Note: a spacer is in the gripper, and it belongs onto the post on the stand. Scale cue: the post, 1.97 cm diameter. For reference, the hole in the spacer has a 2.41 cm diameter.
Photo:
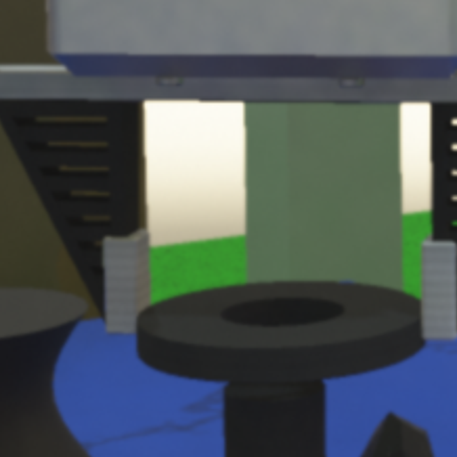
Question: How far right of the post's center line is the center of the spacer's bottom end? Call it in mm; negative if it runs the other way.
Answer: 1.8

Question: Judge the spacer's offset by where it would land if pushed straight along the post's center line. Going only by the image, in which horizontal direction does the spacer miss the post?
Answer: Rightward
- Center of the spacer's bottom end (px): (283, 345)
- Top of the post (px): (274, 386)
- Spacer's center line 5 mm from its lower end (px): (283, 319)
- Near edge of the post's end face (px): (274, 400)
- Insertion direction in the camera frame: [0.00, 1.00, 0.08]
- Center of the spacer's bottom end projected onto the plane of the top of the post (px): (284, 385)
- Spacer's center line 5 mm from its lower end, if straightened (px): (283, 319)
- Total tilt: 0°
